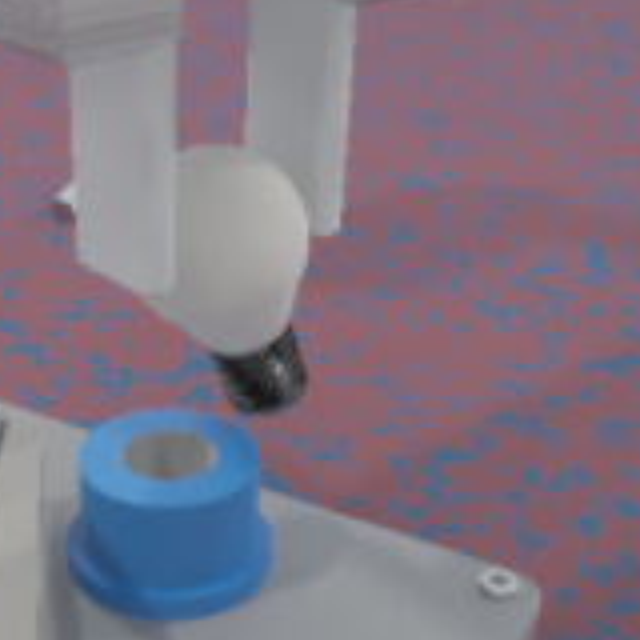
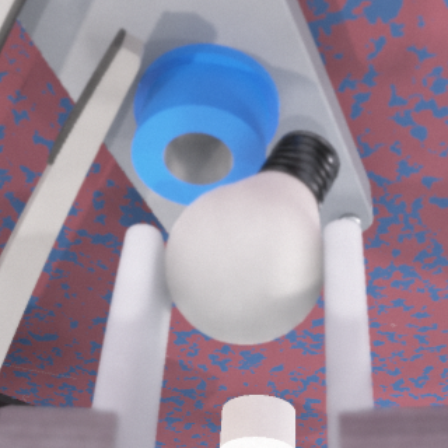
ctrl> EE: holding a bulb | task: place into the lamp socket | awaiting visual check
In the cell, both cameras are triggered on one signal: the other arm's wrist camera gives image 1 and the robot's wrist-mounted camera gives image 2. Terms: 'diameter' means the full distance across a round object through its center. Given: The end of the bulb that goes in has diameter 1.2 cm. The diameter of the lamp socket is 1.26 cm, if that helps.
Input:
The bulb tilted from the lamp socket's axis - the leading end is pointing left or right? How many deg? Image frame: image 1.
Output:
right, 16.9°
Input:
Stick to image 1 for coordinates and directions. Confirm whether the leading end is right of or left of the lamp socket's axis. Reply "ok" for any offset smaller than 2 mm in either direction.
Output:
right
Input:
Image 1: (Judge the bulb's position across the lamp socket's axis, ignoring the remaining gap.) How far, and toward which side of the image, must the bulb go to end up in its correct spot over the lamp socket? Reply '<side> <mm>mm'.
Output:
left 13mm
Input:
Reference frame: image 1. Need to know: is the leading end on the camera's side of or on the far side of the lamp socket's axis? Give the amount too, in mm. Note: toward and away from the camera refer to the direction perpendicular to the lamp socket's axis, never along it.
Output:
far side, 14 mm
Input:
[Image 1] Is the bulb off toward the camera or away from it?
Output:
away
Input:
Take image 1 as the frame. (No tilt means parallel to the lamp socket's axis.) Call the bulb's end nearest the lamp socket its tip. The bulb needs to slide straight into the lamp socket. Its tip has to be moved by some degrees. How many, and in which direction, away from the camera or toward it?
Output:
12.6 degrees, toward the camera.
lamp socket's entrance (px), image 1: (168, 454)
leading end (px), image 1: (268, 388)
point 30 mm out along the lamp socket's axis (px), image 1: (166, 241)
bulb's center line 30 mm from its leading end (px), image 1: (206, 215)
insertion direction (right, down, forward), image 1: [0.01, 0.87, 0.49]
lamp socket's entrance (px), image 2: (198, 159)
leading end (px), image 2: (308, 157)
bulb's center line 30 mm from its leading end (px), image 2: (234, 281)
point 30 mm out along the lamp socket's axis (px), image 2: (177, 294)
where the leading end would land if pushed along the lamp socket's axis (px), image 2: (308, 149)
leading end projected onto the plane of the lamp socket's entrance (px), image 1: (267, 401)
